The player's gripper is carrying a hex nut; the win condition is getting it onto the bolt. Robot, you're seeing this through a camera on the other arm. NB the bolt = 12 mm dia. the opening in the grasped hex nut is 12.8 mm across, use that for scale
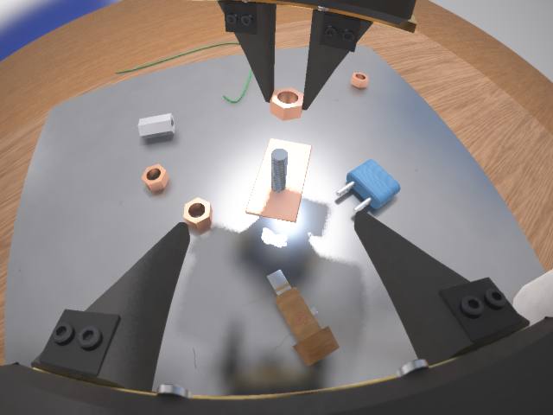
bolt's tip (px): (279, 153)
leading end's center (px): (286, 110)
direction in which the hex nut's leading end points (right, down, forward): [-0.04, 0.52, 0.85]
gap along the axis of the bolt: 29.6 mm
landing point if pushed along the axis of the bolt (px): (284, 142)

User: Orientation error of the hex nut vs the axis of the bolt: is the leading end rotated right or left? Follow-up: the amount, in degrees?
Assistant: 0°

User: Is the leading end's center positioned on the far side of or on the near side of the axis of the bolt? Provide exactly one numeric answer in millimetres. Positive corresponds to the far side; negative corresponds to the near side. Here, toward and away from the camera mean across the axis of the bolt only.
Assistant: 10.9

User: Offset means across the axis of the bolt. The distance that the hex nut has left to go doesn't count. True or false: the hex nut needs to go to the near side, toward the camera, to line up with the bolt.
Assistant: True

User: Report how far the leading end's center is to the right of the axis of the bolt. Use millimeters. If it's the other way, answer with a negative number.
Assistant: 2.9

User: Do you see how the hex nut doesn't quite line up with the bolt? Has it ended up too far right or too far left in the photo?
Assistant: It's ended up too far right.
